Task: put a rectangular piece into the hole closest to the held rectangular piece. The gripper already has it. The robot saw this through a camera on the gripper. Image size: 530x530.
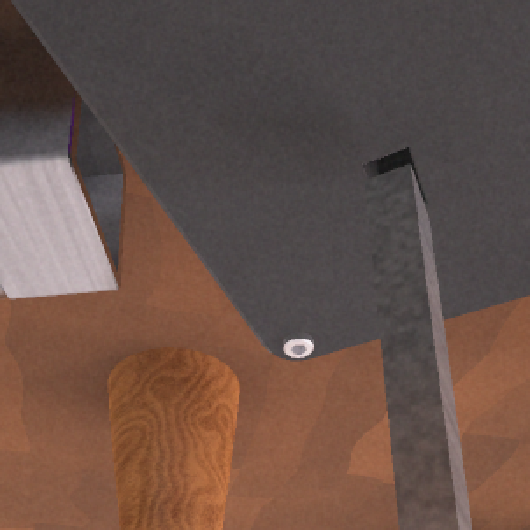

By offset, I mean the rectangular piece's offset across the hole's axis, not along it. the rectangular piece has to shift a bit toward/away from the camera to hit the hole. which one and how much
away, 4.9 mm
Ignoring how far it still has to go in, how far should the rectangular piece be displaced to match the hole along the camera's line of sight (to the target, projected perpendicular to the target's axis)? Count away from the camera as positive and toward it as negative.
+4.9 mm
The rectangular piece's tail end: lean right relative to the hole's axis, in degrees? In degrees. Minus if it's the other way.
0
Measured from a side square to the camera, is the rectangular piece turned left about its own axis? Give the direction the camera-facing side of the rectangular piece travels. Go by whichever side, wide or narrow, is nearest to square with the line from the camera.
yes
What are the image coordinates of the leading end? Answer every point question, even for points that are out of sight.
(397, 199)
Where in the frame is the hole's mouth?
(395, 184)
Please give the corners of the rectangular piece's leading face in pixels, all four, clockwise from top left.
(364, 180), (410, 163), (429, 218), (385, 232)
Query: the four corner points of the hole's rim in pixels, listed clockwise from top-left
(362, 166), (408, 148), (426, 202), (383, 217)
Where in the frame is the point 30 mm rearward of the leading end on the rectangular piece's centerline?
(428, 452)
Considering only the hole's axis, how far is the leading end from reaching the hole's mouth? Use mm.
7.3 mm
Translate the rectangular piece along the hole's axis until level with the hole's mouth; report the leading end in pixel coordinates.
(391, 148)
